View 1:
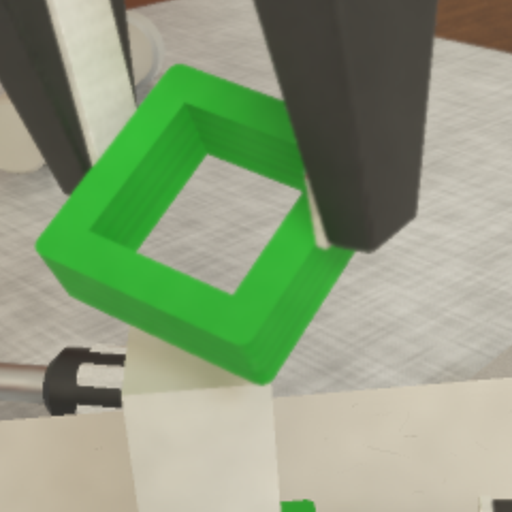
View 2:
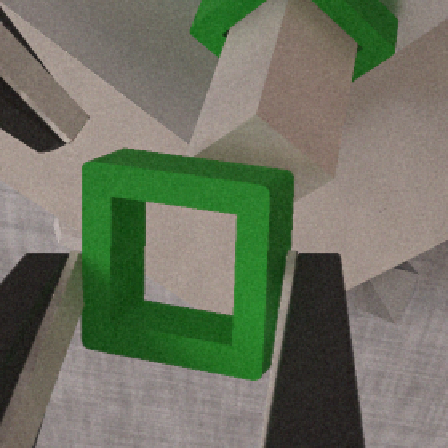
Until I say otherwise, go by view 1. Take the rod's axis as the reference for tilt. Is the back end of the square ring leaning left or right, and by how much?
Left, 12°
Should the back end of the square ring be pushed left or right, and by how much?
Right, 12°
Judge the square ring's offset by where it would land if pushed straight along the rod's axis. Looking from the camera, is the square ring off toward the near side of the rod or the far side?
Near side
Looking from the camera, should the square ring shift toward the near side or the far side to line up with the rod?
Far side
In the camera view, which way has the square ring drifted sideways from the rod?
To the right
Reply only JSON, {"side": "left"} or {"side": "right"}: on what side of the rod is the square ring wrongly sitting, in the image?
{"side": "right"}
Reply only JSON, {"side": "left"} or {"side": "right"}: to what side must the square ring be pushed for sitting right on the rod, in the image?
{"side": "left"}
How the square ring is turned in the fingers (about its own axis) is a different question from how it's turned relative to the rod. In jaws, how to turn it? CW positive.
-4°
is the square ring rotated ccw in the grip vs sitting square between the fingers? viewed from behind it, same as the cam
no
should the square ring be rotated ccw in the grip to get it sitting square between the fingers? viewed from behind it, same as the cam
yes
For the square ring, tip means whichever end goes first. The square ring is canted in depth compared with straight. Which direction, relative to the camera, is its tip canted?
Away from the camera
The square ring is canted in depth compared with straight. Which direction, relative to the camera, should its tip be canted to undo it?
Toward the camera
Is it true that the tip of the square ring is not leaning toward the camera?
Yes
